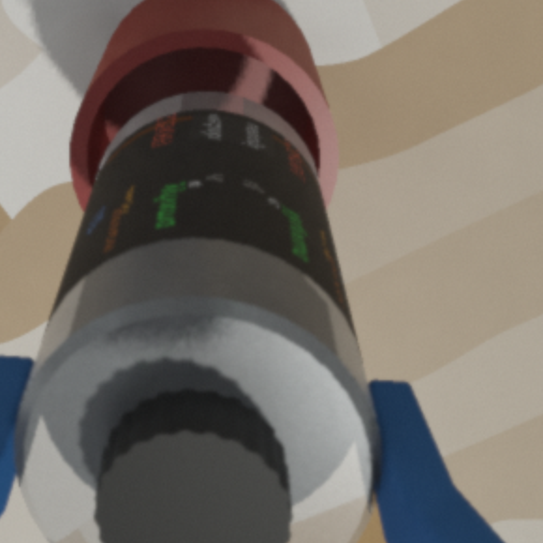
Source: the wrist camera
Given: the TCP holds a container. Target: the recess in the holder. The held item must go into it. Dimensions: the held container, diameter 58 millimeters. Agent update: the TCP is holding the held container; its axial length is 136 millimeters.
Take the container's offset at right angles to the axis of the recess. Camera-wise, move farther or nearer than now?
Nearer
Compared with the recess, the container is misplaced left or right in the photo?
Right
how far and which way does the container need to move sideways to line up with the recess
1.7 mm left
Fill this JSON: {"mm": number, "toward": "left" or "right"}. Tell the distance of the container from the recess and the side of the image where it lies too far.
{"mm": 1.7, "toward": "right"}
